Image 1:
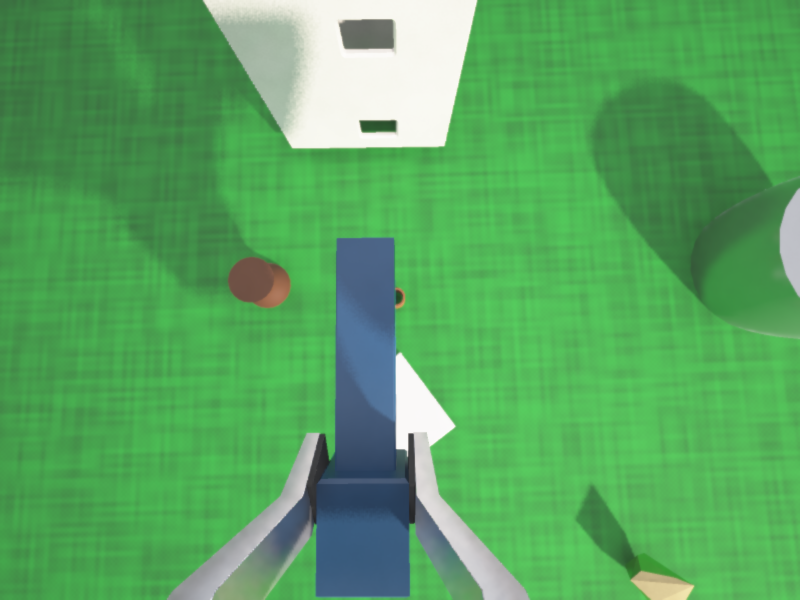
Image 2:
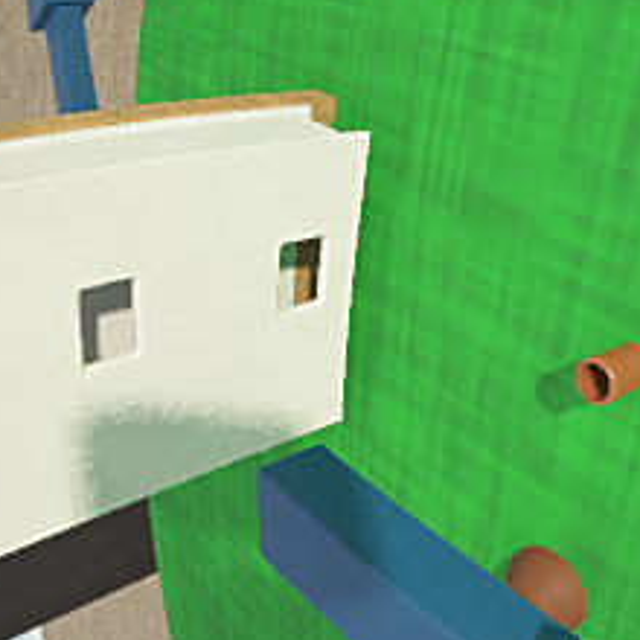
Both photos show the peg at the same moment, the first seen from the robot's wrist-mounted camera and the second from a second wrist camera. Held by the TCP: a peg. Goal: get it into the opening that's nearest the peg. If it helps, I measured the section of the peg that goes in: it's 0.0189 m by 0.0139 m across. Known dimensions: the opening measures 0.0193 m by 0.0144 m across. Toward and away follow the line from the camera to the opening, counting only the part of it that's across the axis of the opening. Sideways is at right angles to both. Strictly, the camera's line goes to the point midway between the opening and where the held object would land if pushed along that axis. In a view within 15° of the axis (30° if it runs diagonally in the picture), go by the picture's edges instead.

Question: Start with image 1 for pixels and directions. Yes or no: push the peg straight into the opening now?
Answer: Yes. It's lined up and straight, so slide it straight in.
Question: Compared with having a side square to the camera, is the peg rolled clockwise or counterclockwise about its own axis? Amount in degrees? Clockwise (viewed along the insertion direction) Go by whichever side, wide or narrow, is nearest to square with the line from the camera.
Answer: Counterclockwise, 6°
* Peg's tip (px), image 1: (367, 243)
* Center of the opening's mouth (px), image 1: (367, 39)
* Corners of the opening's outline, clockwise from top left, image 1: (336, 22), (393, 21), (394, 55), (343, 55)
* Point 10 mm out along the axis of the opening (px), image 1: (367, 65)
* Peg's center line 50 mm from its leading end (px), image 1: (367, 391)
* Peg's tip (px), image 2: (290, 500)
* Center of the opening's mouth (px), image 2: (110, 325)
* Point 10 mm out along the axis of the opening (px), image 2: (128, 343)
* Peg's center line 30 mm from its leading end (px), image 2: (405, 599)
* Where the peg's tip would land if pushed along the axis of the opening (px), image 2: (111, 325)
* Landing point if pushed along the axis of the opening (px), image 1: (366, 39)
